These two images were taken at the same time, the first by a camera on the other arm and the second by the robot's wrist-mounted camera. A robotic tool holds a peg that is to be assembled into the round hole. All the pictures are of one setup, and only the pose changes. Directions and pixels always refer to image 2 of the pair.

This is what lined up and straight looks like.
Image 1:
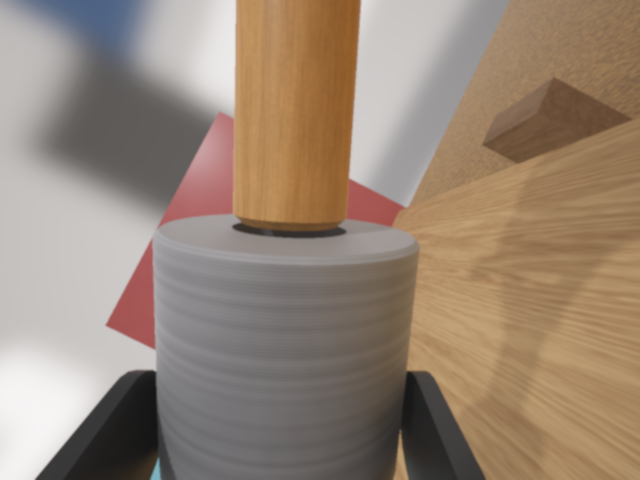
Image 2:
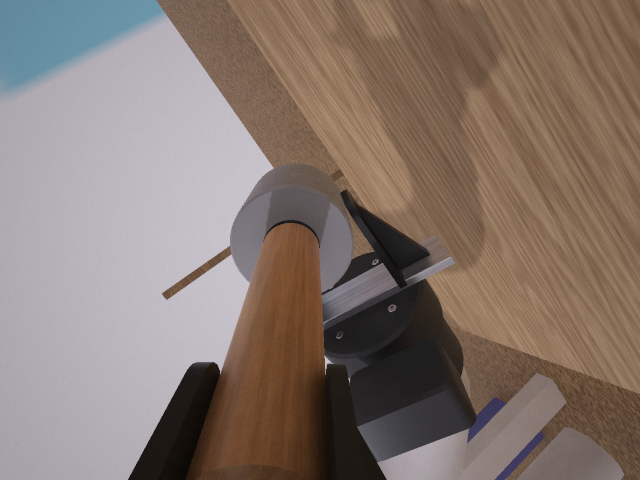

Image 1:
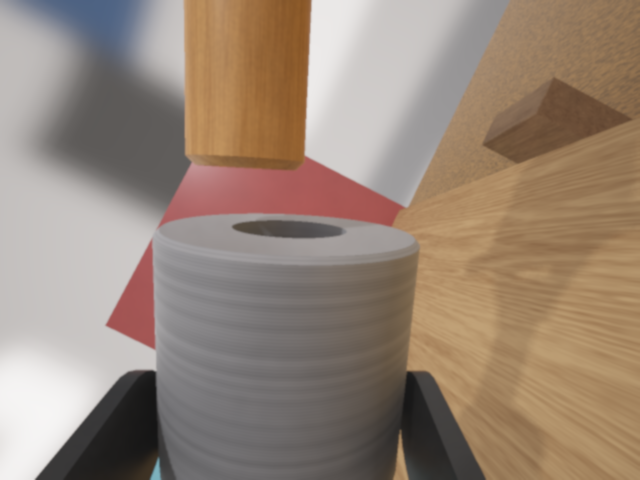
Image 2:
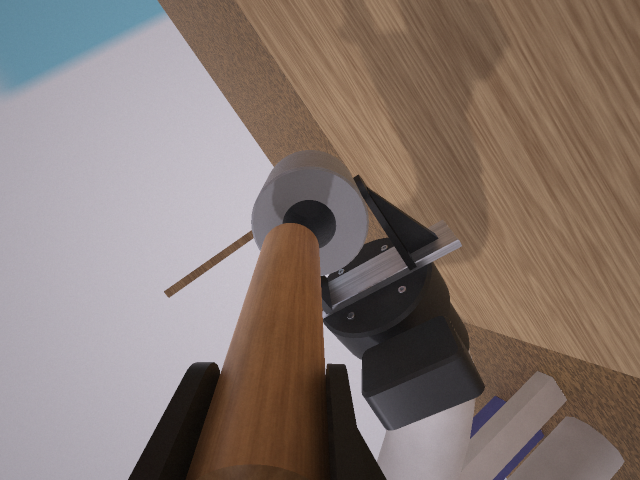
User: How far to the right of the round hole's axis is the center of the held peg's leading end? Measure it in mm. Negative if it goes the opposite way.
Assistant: -7.0
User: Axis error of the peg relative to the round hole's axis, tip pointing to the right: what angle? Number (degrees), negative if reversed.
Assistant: 0
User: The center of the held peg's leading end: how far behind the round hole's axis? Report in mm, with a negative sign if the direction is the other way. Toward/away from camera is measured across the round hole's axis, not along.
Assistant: +6.0
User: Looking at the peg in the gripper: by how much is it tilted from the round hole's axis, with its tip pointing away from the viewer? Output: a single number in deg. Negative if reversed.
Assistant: 0

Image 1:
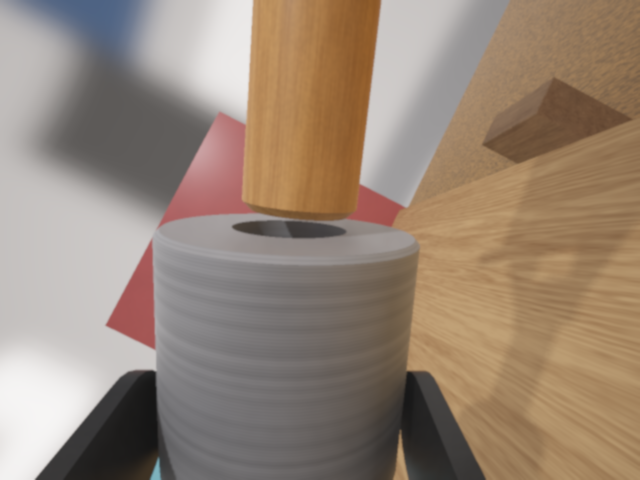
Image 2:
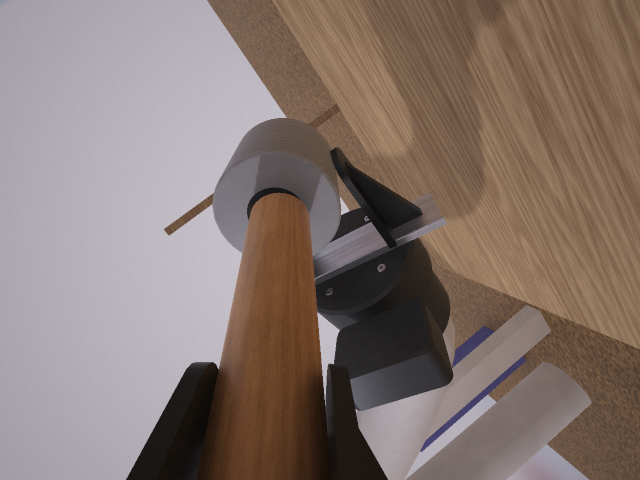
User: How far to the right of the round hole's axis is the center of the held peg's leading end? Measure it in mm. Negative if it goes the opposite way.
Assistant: +1.7
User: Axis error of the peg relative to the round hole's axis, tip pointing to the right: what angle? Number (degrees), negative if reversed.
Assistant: -3
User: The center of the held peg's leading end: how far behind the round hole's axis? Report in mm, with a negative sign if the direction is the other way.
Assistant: -0.9

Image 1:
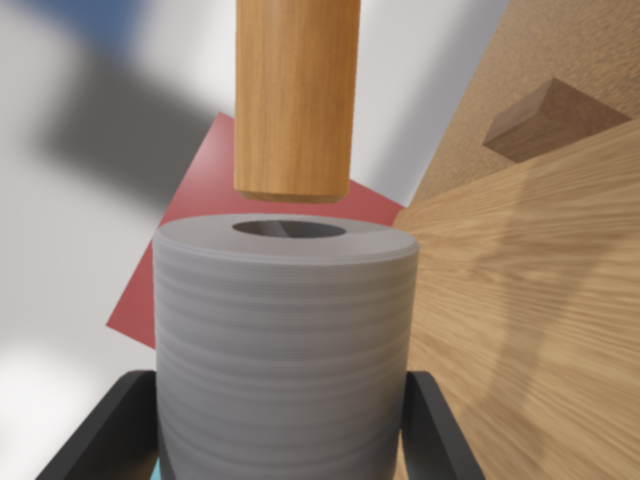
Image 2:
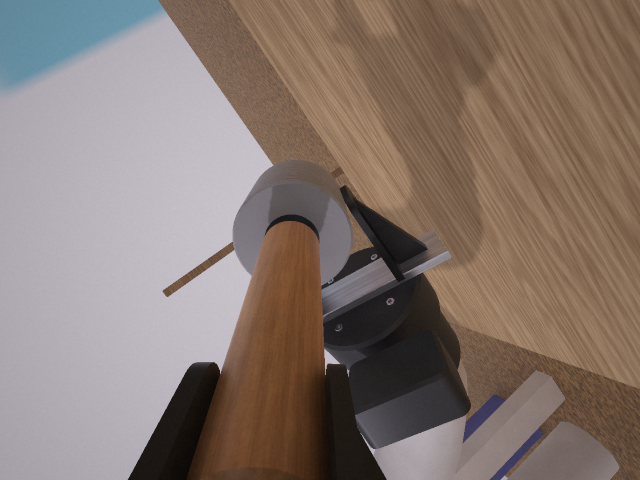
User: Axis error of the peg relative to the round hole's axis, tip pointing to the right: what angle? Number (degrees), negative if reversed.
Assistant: 0
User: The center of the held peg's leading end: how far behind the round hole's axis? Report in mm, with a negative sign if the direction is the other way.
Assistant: -0.2
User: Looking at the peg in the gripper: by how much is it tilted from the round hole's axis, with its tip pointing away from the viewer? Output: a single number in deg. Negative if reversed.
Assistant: 0
